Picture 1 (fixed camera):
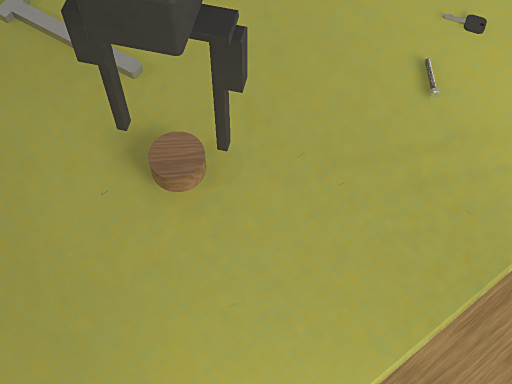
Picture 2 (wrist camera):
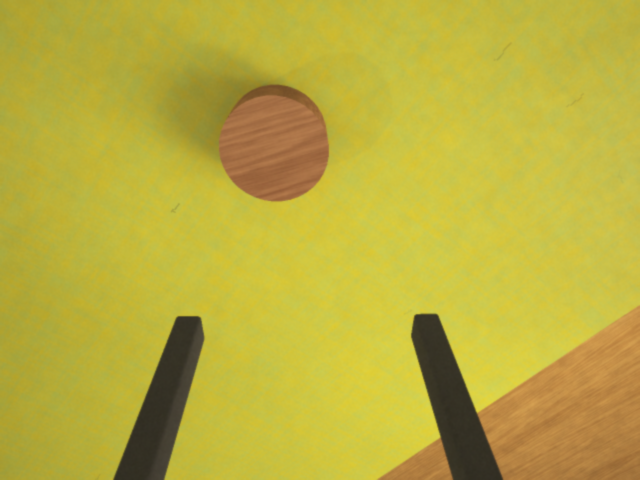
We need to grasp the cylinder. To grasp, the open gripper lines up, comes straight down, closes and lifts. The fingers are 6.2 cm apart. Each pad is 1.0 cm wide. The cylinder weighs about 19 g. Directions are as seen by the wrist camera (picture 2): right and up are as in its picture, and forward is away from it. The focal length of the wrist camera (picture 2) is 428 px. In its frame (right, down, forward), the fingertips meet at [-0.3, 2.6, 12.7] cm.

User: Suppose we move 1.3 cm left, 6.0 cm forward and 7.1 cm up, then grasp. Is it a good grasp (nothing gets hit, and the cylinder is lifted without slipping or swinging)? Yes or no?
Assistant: Yes
